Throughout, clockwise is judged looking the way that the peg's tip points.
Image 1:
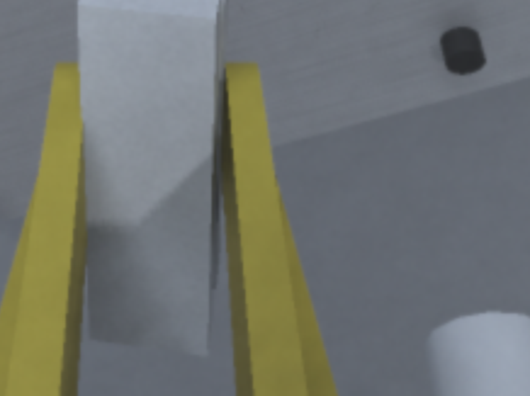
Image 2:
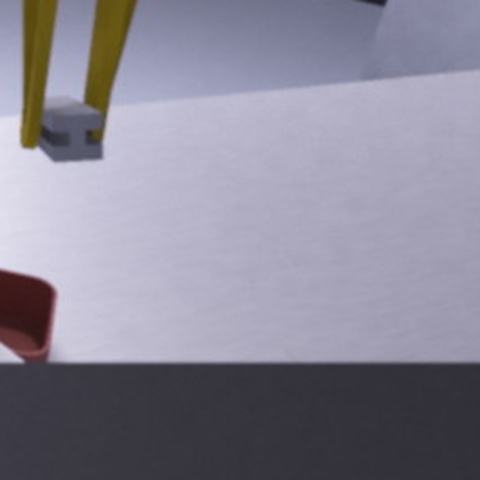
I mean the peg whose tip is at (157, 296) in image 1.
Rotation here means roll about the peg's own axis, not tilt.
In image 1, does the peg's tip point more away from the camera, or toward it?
away

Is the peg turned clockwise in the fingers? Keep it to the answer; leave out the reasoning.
yes

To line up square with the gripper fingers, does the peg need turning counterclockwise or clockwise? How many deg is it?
counterclockwise, 9°
